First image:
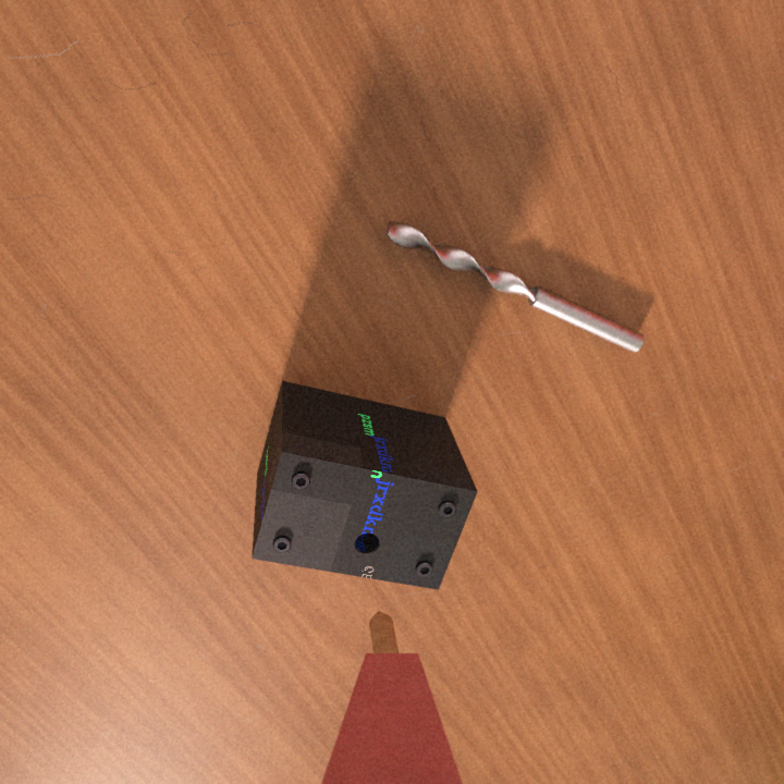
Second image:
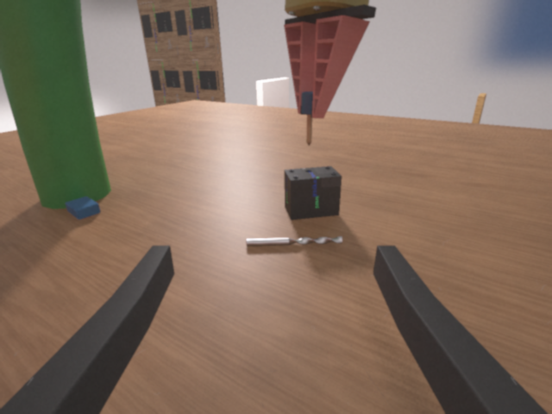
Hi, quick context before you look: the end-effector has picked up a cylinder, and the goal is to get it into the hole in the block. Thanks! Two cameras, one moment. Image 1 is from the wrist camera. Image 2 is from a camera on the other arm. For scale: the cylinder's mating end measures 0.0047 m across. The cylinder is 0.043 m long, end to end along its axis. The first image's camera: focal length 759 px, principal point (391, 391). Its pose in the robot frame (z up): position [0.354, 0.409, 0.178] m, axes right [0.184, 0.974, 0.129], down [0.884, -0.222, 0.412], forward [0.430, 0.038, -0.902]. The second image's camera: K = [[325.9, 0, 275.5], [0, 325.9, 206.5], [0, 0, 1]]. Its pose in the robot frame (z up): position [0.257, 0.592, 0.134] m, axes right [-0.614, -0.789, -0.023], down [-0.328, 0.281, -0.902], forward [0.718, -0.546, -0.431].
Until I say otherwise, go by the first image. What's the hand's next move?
It's lined up and straight, so guide it straight in.
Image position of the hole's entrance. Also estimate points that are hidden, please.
(367, 543)
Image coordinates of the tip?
(379, 613)
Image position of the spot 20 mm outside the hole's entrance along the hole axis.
(377, 602)
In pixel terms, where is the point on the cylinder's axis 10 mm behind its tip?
(385, 649)
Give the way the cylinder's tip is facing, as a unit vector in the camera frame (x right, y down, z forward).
[-0.13, -0.41, 0.90]
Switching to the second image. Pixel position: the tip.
(309, 145)
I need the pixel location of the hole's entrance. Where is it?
(308, 171)
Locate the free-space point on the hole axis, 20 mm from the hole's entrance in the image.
(309, 149)
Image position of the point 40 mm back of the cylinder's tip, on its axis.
(310, 96)
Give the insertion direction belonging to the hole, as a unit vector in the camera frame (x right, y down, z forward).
[0.02, 0.90, 0.43]
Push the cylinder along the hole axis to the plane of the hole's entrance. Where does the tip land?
(308, 171)
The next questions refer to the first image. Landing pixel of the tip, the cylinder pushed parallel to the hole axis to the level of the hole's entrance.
(367, 544)
